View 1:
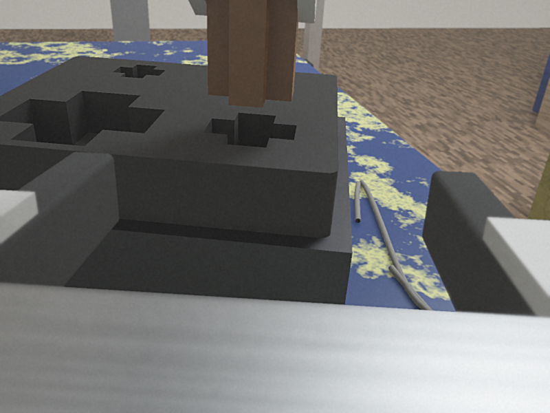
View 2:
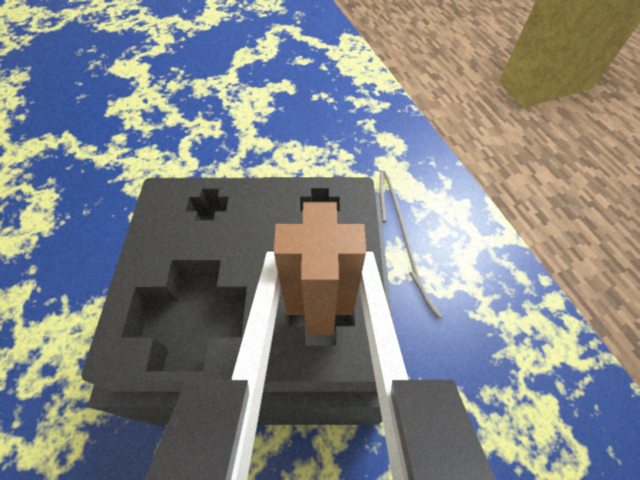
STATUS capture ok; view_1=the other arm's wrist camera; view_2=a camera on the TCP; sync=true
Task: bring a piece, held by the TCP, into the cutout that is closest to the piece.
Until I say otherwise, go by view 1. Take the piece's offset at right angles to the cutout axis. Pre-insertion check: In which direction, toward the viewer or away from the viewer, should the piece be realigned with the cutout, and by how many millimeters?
Away from the viewer, 1.8 mm

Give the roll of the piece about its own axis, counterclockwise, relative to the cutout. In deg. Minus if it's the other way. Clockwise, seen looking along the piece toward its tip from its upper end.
0

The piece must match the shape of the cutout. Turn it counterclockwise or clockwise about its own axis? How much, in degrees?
0 deg

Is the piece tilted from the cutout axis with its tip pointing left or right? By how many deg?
0 deg

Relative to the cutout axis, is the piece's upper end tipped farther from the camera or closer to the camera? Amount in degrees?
0 deg

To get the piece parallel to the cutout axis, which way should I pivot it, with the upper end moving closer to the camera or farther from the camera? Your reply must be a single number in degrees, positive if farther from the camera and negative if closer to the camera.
0
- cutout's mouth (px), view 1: (251, 128)
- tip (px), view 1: (251, 93)
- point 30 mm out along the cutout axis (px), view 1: (252, 66)
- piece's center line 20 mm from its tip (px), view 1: (253, 49)
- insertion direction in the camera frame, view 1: [-0.05, 0.87, 0.49]
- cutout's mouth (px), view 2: (320, 311)
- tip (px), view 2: (320, 302)
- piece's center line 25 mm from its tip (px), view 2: (320, 284)
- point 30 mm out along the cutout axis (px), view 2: (319, 291)
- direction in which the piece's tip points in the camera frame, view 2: [0.00, 0.52, 0.85]
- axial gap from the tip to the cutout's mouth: 18.1 mm
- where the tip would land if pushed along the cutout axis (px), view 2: (320, 313)
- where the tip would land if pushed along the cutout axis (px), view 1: (250, 130)

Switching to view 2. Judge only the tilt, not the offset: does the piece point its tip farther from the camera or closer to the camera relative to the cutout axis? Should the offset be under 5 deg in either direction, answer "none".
none
